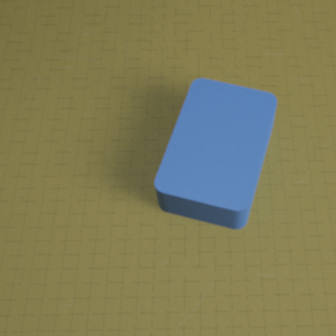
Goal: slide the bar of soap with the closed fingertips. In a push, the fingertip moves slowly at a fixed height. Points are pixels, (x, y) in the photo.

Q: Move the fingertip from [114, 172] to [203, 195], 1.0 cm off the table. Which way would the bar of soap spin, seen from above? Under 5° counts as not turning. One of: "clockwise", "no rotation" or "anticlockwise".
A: anticlockwise
